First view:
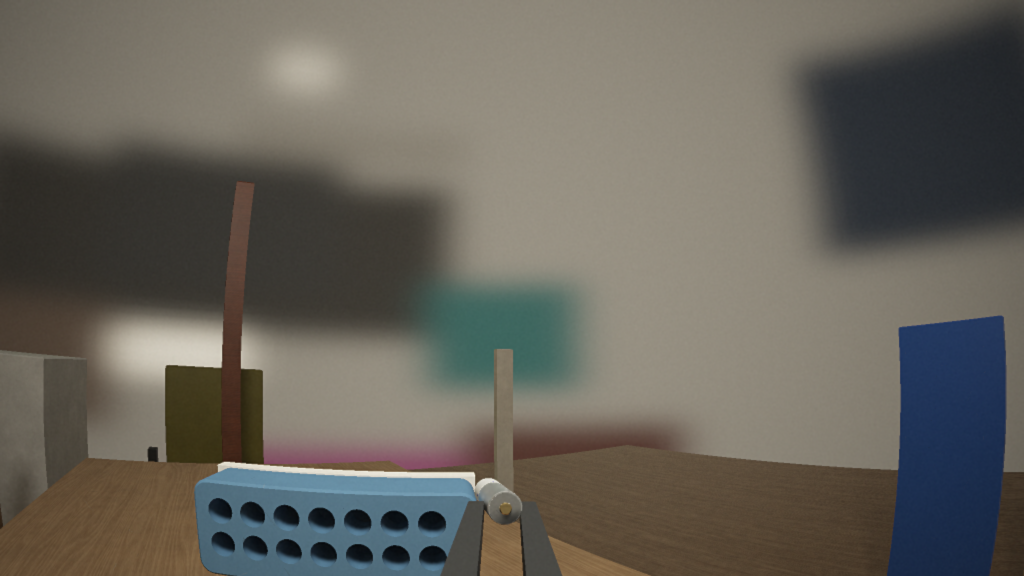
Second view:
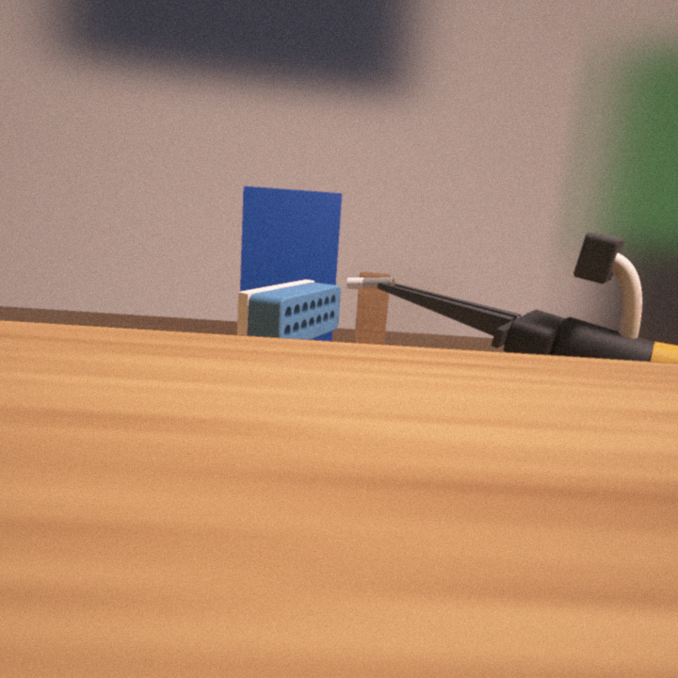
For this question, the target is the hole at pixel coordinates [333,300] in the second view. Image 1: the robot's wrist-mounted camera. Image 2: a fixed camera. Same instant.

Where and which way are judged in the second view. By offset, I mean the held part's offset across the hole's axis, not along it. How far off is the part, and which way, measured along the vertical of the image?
17.4 mm toward the top
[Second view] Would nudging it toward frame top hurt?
Yes
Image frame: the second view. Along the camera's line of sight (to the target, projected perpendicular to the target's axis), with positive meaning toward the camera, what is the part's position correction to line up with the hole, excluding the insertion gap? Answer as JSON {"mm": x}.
{"mm": 19.1}
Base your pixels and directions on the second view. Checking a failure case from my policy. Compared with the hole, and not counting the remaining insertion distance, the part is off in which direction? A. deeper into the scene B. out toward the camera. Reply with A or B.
A
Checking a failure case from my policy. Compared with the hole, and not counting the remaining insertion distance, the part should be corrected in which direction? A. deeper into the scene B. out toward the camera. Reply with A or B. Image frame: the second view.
B
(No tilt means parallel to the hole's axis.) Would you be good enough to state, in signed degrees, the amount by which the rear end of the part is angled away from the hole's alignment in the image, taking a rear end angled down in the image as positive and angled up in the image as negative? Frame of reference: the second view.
-7°
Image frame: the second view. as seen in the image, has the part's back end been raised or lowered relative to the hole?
it's been raised.
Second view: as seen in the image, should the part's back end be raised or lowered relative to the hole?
it should be lowered.
